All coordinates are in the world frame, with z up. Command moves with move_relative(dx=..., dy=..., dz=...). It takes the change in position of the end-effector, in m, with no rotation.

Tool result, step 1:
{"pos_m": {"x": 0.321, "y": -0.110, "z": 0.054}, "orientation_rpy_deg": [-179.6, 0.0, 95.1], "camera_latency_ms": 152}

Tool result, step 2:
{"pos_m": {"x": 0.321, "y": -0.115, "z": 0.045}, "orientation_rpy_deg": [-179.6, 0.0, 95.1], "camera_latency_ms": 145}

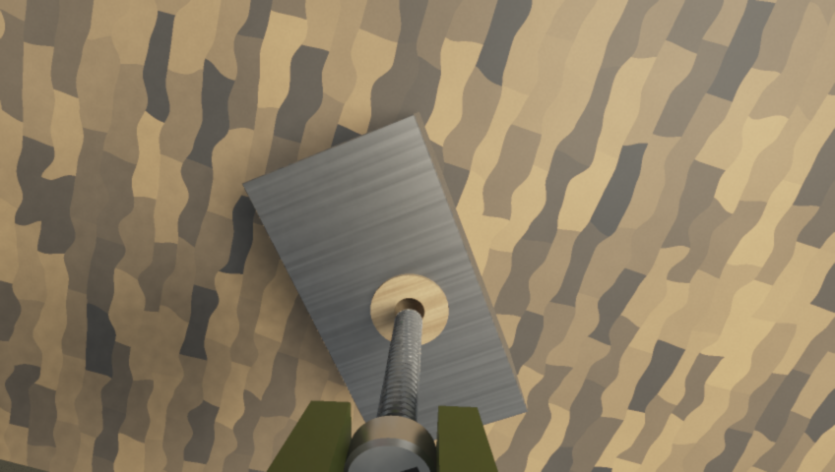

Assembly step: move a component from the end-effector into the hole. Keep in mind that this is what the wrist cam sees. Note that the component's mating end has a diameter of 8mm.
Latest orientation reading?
[-179.6, 0.0, 95.1]
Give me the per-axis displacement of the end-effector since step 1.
{"x": 0.000, "y": -0.005, "z": -0.009}
